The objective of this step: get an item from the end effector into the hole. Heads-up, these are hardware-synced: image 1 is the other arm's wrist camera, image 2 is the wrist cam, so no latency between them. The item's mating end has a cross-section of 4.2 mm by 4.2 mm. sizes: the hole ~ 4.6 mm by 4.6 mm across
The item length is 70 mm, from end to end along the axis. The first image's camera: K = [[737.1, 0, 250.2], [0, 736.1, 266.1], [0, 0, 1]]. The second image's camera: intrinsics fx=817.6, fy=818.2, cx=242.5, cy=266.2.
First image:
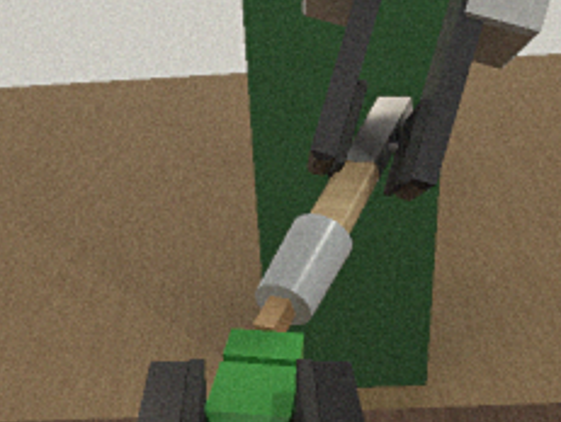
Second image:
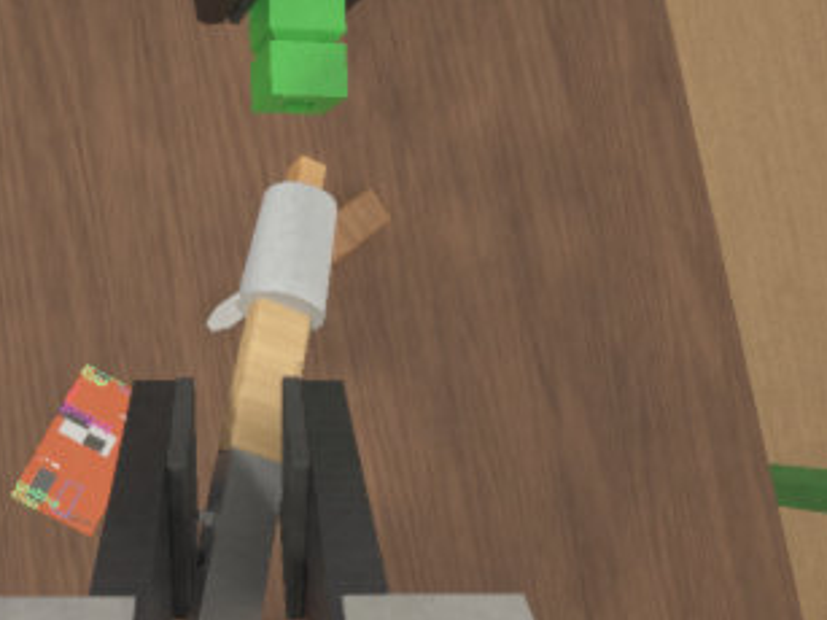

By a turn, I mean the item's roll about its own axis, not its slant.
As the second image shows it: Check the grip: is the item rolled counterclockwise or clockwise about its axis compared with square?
clockwise
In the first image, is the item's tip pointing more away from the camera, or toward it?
toward
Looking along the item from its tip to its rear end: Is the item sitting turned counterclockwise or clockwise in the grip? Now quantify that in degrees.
counterclockwise, 26°
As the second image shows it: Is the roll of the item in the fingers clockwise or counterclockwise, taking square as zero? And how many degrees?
clockwise, 26°
